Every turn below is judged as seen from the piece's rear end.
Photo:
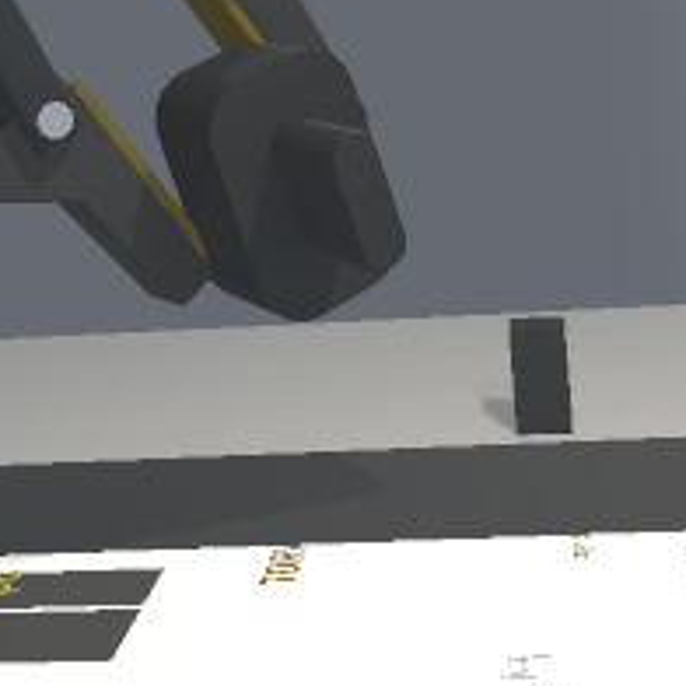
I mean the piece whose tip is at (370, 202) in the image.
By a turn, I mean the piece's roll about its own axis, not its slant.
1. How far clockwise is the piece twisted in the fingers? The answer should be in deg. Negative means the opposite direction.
-17
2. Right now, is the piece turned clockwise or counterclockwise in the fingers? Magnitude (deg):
17° counterclockwise
